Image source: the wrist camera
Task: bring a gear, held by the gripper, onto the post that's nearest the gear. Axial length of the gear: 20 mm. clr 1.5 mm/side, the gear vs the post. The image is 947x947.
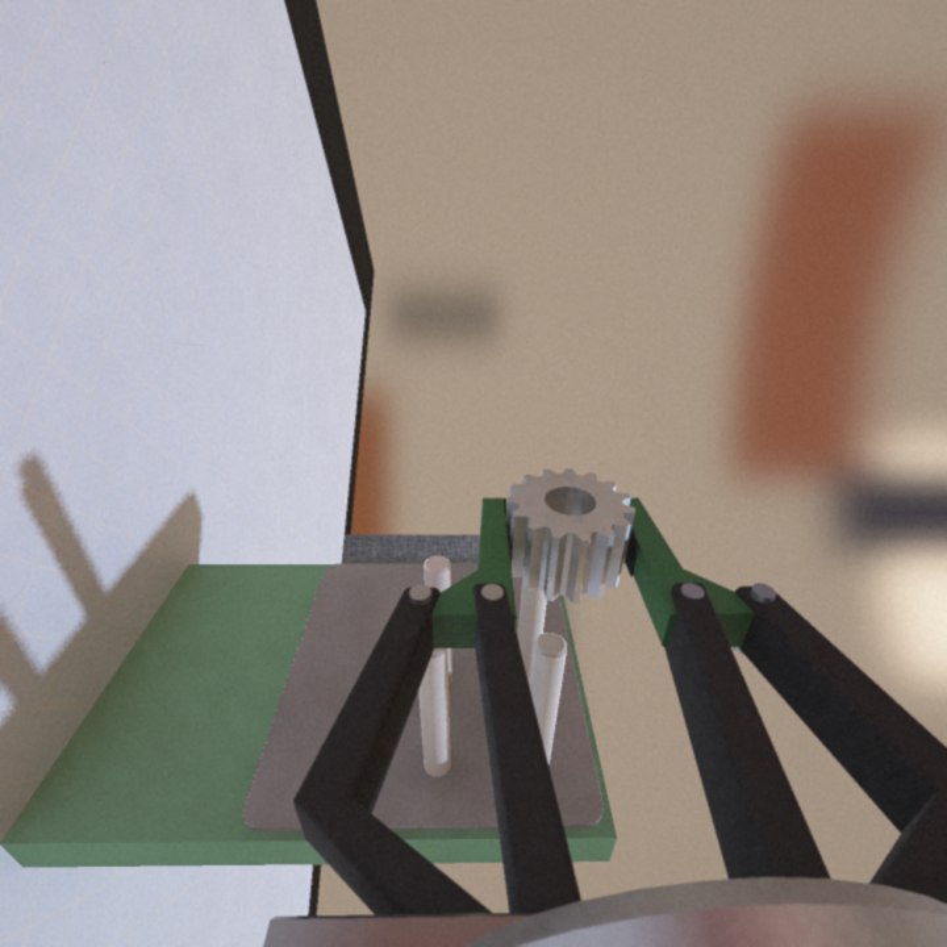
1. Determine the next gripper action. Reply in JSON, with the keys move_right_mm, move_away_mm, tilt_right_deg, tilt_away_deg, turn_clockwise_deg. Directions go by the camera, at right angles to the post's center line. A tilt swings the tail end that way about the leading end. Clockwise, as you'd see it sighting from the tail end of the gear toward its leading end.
{"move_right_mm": -0.2, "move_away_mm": 0.6, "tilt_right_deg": 0, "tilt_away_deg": 0, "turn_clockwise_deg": 0}
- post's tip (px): (551, 643)
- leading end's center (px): (562, 560)
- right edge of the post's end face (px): (564, 645)
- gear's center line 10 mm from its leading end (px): (566, 531)
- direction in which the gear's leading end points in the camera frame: [-0.01, 0.85, 0.52]
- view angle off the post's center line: 41°
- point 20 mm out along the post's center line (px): (557, 595)
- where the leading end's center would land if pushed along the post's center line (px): (551, 644)
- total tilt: 0°
